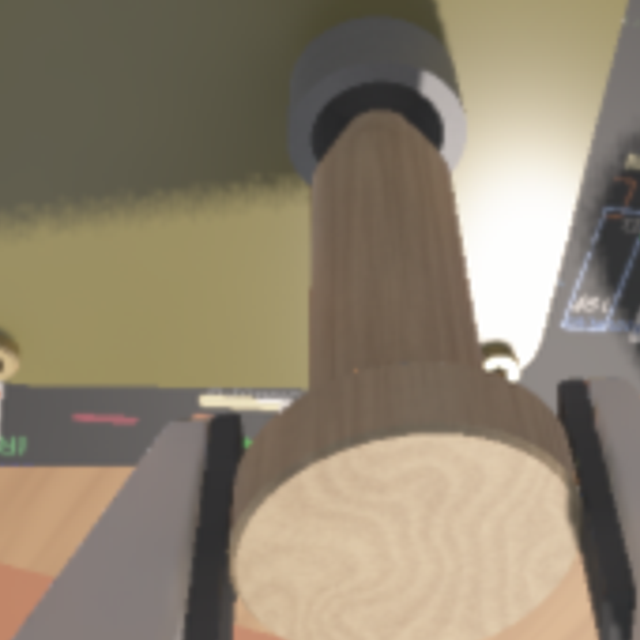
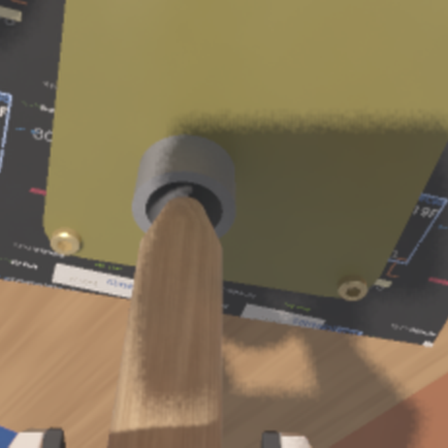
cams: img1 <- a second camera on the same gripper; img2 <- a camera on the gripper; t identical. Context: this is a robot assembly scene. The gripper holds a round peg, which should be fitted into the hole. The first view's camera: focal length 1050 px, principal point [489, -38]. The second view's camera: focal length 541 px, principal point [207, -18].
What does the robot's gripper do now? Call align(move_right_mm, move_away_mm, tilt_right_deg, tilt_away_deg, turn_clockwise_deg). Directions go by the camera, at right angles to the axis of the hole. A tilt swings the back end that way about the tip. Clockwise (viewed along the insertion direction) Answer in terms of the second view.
align(0.0, 0.0, 0, 0, 0)
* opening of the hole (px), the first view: [378, 138]
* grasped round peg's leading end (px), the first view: [378, 138]
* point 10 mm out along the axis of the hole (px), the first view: [382, 195]
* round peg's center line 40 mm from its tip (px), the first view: [402, 447]
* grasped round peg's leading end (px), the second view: [183, 211]
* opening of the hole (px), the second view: [183, 210]
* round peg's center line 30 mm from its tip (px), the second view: [169, 384]
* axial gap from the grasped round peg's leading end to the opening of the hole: 0 mm
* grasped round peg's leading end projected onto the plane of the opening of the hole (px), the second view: [183, 210]
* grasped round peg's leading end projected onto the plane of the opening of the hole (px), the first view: [378, 138]
